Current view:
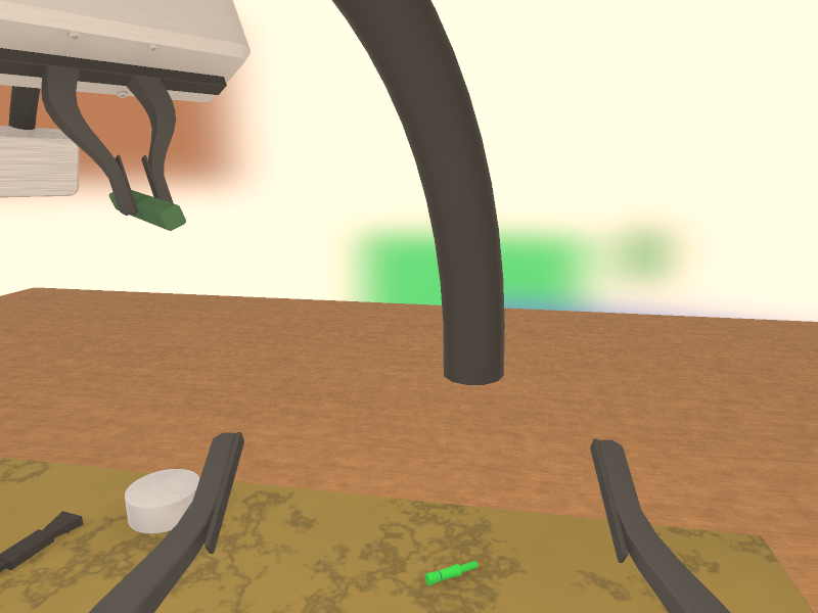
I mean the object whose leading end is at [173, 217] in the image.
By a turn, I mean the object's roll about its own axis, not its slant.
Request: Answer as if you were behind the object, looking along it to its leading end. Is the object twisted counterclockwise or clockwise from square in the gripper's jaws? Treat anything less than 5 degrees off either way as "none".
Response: clockwise
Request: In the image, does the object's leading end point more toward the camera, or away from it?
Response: toward
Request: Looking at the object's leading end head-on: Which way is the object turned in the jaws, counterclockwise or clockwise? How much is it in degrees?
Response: 22 degrees counterclockwise
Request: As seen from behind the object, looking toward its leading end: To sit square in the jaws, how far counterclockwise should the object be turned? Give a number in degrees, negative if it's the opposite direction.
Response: 22
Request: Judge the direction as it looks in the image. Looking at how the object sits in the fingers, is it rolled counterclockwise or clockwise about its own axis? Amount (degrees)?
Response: 22 degrees counterclockwise
